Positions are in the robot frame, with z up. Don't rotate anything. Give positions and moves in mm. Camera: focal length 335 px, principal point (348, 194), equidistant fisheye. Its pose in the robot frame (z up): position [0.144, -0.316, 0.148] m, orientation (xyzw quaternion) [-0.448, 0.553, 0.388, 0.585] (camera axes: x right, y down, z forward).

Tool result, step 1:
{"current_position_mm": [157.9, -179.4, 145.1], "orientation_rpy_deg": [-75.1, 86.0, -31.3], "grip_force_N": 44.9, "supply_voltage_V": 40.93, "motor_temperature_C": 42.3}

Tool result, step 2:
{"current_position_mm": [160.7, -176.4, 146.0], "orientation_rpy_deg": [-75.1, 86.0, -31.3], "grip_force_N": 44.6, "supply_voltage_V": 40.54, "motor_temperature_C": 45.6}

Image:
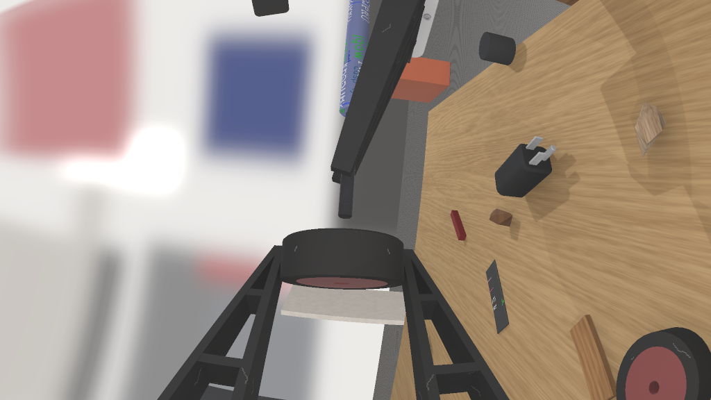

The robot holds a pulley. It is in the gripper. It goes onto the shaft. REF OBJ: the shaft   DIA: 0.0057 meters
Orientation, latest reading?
[-75.1, 86.0, -31.3]

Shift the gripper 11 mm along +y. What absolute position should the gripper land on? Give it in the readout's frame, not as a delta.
[160.7, -165.4, 146.0]

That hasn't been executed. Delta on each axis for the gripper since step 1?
[2.8, 3.0, 0.9]
